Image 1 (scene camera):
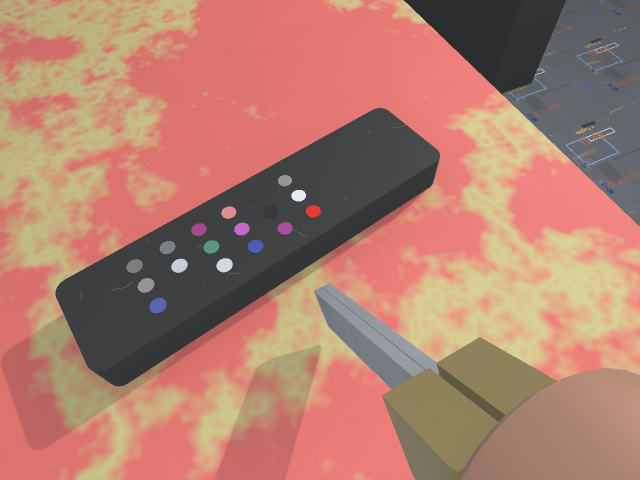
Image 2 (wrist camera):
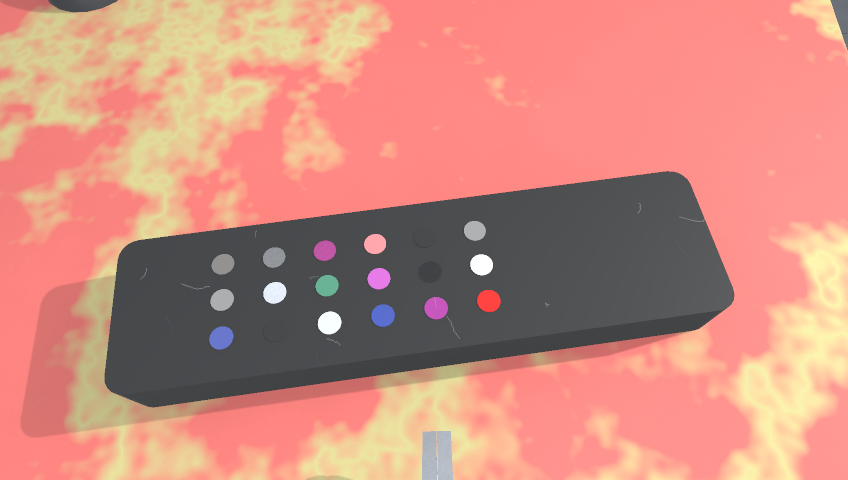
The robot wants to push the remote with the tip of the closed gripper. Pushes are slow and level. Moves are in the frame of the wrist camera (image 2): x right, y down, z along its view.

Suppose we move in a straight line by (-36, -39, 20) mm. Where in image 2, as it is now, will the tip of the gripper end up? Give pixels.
(320, 306)

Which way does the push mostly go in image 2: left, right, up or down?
up

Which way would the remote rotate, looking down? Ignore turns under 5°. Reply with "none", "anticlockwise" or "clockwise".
clockwise

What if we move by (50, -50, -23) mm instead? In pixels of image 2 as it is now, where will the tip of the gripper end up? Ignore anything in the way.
(653, 280)
